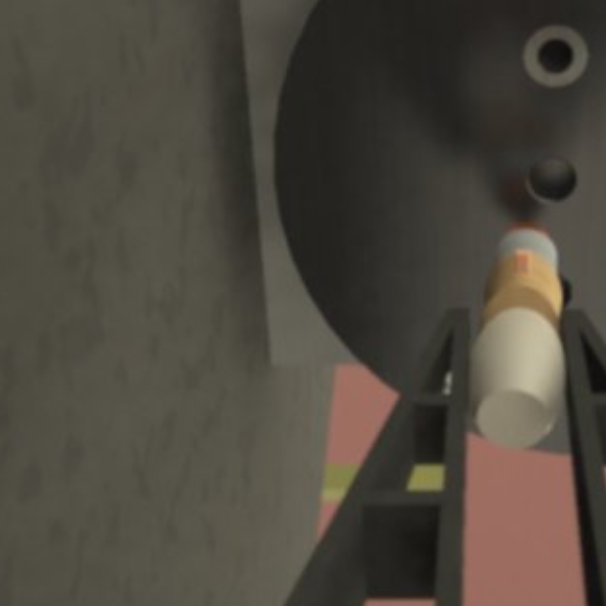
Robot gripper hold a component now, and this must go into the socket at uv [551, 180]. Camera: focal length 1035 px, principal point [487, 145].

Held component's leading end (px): [527, 241]
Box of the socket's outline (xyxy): [528, 158, 575, 201]
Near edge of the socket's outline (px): [549, 158]
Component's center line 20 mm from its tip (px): [522, 304]
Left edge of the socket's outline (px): [528, 182]
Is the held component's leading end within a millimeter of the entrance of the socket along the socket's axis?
No
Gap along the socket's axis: 7 mm
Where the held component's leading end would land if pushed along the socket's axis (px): [525, 222]
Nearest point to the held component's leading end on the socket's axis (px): [554, 197]
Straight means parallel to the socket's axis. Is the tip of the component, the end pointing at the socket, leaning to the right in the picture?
Yes
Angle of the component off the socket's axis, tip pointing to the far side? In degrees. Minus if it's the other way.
-1
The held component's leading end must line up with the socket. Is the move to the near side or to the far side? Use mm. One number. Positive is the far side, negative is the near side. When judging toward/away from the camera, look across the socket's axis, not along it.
-8
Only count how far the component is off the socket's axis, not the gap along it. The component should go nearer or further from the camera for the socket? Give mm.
Nearer, 8 mm.
